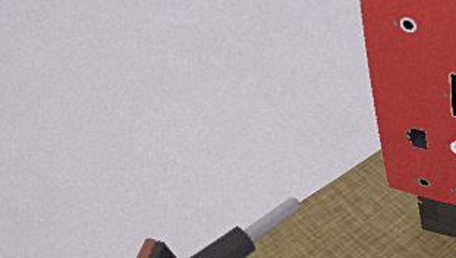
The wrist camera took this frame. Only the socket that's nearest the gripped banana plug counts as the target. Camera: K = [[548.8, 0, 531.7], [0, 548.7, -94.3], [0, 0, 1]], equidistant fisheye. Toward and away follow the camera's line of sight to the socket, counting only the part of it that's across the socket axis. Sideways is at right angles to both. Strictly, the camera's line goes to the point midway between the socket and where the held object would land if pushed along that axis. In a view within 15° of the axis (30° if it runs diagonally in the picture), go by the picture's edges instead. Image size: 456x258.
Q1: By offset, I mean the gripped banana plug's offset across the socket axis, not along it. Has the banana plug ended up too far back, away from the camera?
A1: No

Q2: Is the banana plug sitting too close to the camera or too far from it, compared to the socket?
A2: Too close

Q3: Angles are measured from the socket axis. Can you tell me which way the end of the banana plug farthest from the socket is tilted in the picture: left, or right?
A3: Left

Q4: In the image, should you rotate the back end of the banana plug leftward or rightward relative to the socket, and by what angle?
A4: Rightward, 16.9°

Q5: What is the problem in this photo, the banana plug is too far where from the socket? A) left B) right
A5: B

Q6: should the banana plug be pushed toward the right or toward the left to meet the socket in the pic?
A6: toward the left
